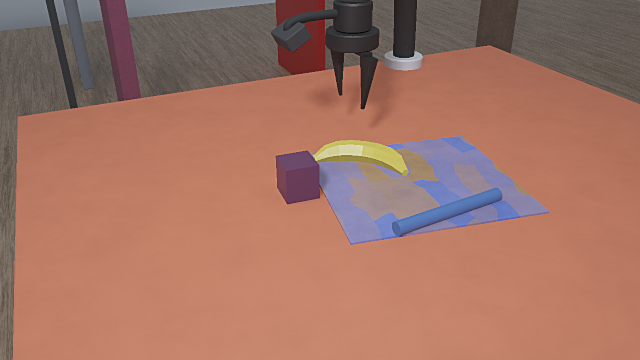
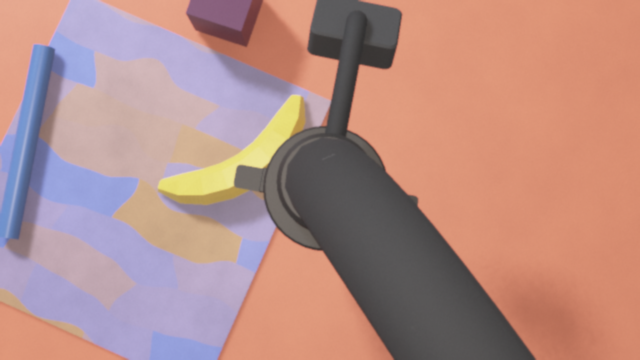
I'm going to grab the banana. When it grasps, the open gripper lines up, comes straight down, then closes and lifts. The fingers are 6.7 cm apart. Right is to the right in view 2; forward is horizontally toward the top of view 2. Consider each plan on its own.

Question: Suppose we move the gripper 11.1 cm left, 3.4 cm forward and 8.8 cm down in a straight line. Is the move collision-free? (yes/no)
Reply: no

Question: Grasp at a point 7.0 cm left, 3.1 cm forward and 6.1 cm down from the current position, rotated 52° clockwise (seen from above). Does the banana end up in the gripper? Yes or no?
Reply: Yes

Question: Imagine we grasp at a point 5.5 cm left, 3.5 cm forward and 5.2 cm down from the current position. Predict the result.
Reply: It slips out of the fingers as they lift.

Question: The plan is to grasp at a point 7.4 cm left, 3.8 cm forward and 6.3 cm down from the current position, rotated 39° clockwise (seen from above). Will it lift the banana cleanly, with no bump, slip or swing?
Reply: Yes

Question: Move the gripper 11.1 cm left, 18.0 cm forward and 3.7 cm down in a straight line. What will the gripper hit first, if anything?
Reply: The plastic block
